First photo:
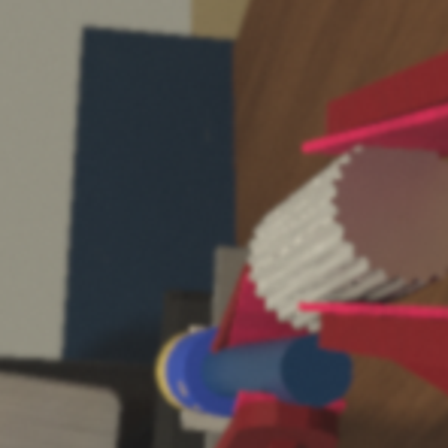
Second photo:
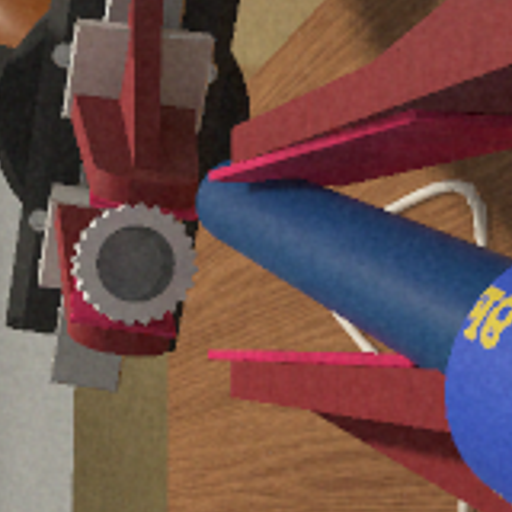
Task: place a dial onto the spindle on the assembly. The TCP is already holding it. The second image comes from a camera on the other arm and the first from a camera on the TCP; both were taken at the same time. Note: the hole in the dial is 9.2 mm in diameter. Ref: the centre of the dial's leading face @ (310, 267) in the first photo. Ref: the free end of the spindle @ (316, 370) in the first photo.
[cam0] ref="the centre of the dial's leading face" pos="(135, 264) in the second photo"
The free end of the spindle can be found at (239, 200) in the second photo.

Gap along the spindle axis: 1.7 cm
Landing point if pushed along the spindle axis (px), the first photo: (275, 279)
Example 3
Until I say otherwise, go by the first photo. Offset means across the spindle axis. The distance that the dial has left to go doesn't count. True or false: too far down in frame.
False
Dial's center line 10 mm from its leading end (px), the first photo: (353, 240)
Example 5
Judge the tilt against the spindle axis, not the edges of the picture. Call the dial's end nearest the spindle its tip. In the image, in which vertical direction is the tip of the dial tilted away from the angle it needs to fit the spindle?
Down
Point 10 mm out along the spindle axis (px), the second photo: (211, 187)
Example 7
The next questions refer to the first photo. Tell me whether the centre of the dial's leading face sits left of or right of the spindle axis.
Left
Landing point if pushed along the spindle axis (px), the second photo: (172, 297)
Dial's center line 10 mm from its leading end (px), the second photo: (130, 264)
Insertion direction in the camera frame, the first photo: [0.01, 0.11, 0.99]
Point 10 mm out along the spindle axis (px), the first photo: (339, 369)
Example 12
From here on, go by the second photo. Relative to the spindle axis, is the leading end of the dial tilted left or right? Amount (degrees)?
9 deg left
